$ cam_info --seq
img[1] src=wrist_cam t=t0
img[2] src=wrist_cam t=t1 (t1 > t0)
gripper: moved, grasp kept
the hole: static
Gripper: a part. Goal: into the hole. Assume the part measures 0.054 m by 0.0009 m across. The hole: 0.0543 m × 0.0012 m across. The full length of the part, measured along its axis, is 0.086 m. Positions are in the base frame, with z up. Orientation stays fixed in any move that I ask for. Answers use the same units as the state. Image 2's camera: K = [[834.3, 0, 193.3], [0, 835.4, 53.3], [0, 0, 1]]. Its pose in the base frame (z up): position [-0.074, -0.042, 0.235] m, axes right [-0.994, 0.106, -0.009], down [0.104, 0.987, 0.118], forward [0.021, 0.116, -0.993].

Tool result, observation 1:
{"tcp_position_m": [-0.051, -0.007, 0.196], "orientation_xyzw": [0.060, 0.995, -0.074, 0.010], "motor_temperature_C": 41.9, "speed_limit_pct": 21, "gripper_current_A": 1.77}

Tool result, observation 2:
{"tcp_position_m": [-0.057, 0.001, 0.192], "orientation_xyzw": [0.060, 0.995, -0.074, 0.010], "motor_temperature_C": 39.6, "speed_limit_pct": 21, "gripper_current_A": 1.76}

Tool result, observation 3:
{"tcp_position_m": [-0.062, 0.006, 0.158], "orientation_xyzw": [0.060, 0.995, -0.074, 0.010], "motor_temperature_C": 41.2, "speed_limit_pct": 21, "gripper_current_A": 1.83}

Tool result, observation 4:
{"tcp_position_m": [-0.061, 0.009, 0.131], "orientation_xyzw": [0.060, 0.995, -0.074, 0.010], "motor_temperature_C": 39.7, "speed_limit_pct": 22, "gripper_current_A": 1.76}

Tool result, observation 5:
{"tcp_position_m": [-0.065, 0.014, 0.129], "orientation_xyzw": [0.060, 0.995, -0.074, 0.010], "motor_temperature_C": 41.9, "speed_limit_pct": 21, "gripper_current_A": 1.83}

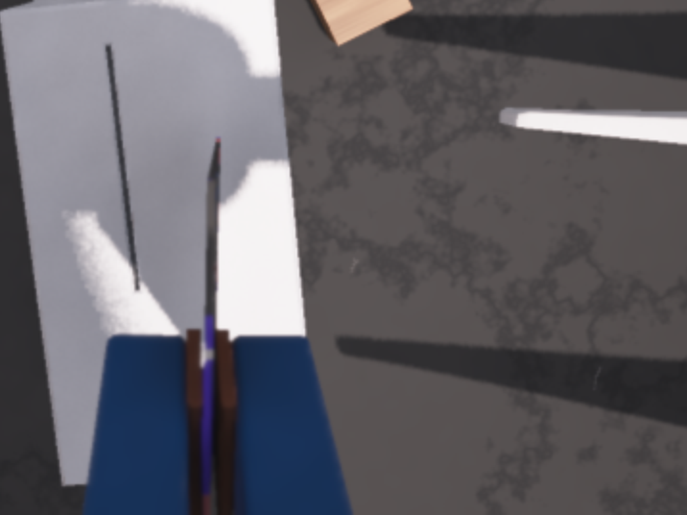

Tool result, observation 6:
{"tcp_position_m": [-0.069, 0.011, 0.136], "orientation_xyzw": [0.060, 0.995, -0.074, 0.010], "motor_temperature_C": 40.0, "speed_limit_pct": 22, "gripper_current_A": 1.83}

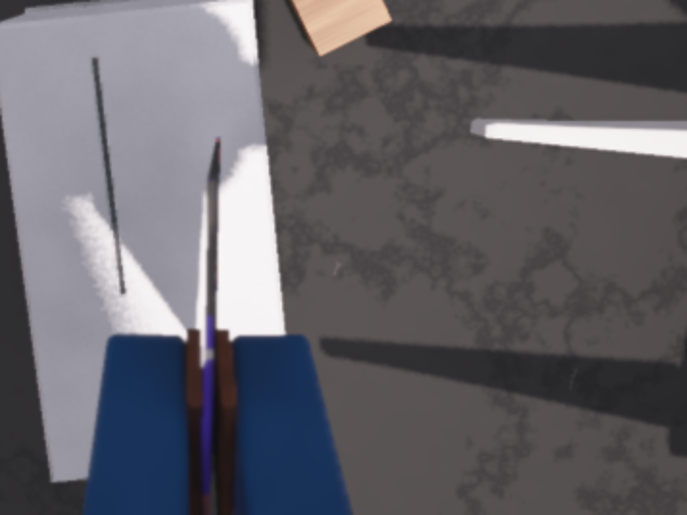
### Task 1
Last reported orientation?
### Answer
[0.060, 0.995, -0.074, 0.010]
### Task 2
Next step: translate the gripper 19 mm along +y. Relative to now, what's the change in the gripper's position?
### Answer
[0.000, 0.019, 0.000]
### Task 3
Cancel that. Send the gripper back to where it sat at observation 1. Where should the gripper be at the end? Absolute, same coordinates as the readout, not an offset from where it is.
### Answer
[-0.051, -0.007, 0.196]
